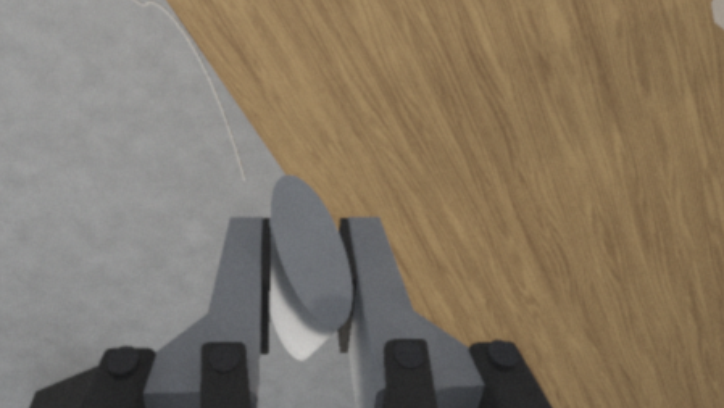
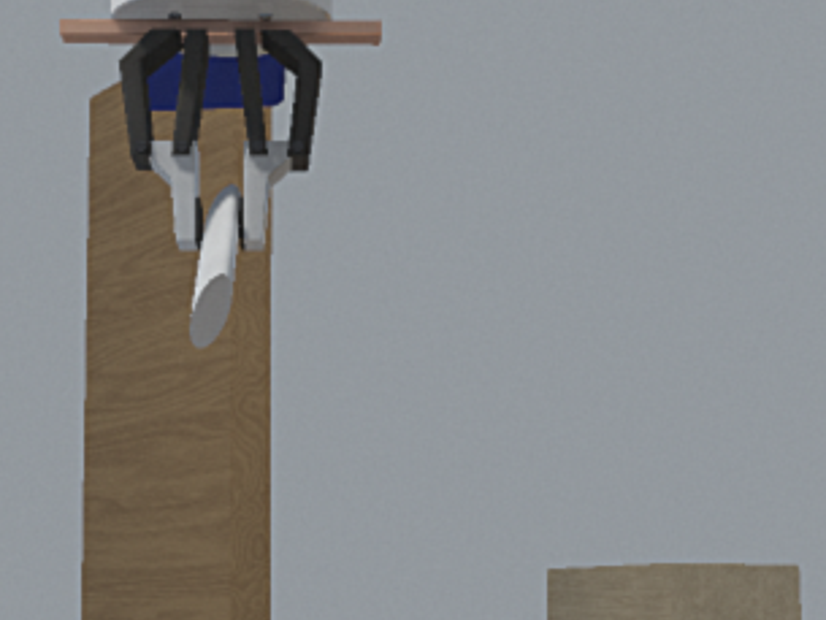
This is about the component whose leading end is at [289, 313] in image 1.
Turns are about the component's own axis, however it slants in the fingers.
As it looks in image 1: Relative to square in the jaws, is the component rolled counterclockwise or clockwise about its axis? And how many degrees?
counterclockwise, 20 degrees
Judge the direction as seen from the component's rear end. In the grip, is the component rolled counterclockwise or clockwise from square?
counterclockwise
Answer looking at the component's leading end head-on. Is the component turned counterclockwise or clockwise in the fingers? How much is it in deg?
clockwise, 20 degrees
